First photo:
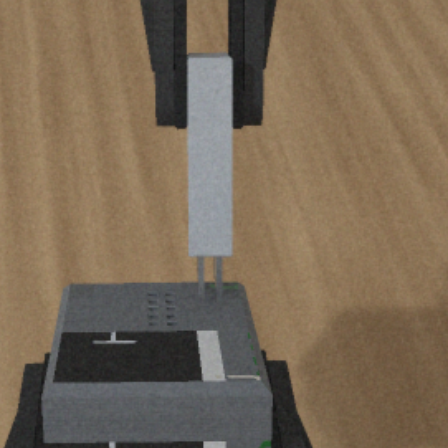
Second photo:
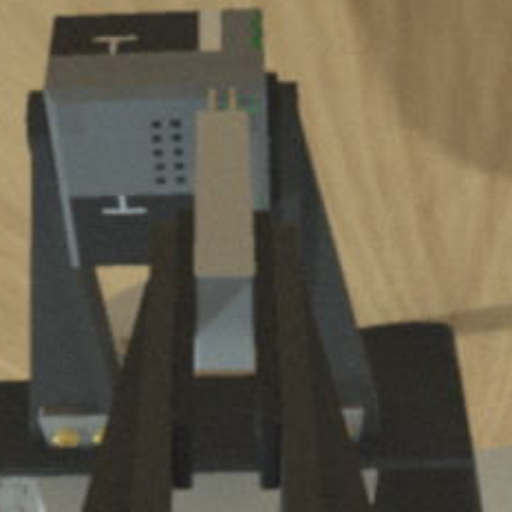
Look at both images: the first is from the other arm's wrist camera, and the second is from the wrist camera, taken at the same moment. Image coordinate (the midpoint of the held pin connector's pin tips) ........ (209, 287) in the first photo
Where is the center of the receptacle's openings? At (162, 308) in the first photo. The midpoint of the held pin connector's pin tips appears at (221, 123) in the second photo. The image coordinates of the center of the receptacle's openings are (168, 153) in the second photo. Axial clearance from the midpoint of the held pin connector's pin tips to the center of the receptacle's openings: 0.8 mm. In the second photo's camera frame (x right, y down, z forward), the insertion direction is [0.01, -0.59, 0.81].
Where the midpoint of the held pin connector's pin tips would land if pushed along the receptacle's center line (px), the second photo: (221, 119)
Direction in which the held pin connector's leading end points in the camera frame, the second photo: [0.02, -0.50, 0.87]
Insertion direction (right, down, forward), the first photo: [0.02, 0.95, 0.30]
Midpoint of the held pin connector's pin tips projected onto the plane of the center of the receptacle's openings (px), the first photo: (209, 291)
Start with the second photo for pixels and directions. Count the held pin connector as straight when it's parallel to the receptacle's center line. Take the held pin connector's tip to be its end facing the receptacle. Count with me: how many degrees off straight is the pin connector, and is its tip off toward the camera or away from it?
6.4 degrees, away from the camera.
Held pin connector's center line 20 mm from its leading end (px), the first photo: (208, 153)
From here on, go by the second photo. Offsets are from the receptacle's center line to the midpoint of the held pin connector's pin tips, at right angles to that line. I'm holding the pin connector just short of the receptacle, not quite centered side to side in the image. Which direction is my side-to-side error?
Rightward.
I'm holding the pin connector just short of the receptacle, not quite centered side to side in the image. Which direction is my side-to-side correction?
Leftward.
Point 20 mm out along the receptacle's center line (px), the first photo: (160, 174)
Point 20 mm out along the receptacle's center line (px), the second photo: (164, 274)
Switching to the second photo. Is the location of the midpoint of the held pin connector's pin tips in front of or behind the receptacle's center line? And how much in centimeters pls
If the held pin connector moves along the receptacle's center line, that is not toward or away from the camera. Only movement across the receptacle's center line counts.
0.6 cm in front
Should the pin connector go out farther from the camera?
Yes
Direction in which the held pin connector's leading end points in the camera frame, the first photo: [0.02, 0.98, 0.19]
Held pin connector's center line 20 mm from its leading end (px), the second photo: (223, 231)
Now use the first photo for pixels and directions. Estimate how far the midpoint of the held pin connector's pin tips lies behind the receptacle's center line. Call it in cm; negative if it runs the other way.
0.6
